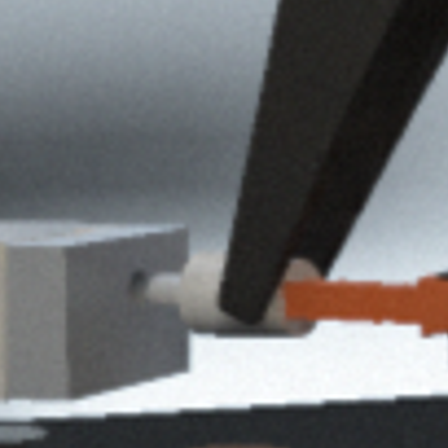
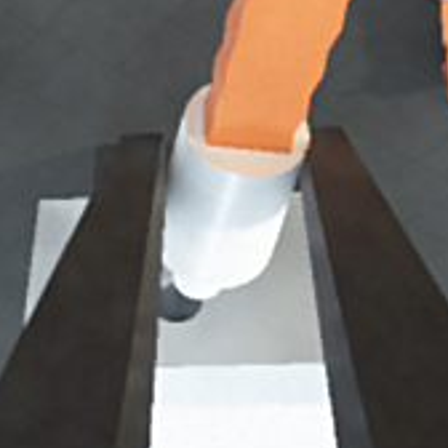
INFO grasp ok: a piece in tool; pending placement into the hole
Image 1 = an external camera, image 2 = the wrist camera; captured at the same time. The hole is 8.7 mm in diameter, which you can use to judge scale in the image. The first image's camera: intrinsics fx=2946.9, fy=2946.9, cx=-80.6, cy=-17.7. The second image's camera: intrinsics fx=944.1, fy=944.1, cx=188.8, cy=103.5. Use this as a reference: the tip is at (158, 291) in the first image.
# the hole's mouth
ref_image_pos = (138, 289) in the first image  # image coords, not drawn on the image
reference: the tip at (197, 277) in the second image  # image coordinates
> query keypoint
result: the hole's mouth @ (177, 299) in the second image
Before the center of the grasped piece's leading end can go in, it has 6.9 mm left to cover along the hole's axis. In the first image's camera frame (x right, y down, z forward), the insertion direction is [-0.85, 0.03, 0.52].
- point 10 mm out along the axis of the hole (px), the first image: (178, 290)
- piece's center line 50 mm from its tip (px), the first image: (342, 300)
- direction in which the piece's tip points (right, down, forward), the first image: [-0.72, 0.04, 0.70]
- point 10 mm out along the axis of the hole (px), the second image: (173, 268)
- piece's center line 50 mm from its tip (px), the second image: (265, 70)
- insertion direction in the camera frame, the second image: [0.06, 0.66, 0.75]
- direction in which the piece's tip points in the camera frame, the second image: [-0.16, 0.64, 0.75]
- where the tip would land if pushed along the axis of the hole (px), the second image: (199, 298)
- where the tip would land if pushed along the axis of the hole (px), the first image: (130, 290)
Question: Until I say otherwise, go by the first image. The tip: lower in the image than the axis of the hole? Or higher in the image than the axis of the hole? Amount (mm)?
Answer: 0 mm
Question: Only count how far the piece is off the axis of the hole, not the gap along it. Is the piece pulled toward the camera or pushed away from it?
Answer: pulled
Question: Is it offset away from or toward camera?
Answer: Toward
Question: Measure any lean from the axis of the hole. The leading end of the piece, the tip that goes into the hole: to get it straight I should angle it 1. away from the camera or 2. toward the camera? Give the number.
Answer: 2
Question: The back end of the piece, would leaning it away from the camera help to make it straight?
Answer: Yes
